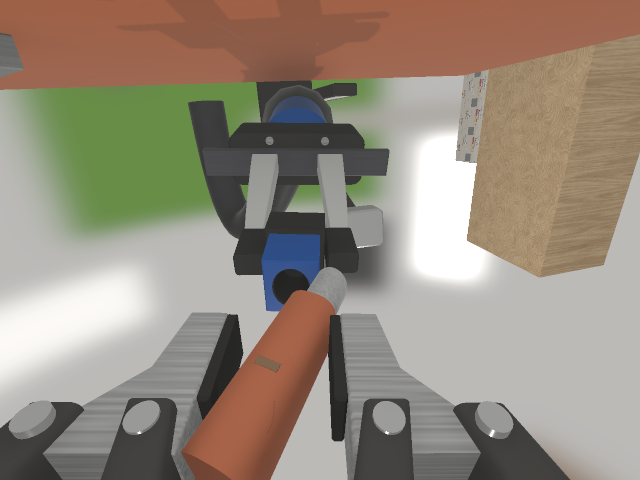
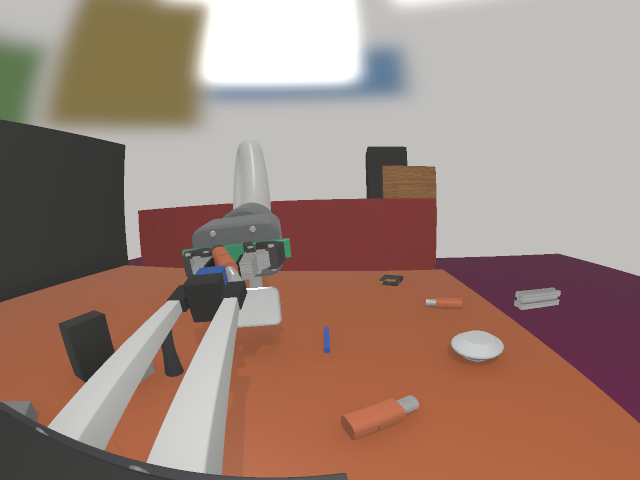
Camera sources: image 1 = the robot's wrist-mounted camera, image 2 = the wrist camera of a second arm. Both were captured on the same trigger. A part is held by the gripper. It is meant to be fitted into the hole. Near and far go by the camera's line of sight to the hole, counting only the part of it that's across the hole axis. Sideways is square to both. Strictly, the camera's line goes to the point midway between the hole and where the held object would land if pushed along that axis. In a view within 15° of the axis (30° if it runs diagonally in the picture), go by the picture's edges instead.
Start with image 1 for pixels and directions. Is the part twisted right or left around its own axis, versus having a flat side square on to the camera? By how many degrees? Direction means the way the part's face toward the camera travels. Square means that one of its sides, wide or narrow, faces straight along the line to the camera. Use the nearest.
left, 20°
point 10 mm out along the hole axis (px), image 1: [287, 314]
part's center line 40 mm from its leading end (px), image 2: [222, 261]
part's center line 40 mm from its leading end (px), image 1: [249, 430]

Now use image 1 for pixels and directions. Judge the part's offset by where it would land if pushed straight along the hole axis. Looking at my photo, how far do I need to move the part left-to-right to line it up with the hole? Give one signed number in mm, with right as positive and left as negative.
-11.3 mm

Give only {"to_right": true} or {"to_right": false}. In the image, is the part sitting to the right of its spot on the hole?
{"to_right": true}
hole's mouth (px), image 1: [291, 288]
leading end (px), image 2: [235, 283]
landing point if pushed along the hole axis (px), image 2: [235, 284]
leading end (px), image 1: [332, 283]

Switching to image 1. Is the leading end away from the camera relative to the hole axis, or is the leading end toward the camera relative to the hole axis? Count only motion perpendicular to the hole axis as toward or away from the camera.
toward
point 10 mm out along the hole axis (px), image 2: [218, 274]
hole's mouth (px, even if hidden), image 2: [215, 281]

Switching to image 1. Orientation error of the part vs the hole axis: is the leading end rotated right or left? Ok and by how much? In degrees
right, 22°
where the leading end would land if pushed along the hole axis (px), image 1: [332, 280]
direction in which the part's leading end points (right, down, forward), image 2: [0.51, 0.26, -0.82]

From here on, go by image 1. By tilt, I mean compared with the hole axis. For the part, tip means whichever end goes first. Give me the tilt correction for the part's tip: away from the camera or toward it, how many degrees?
Away from the camera, 4°

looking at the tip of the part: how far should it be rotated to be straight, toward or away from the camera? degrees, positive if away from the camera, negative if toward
+4°
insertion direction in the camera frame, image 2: [0.15, 0.27, -0.95]
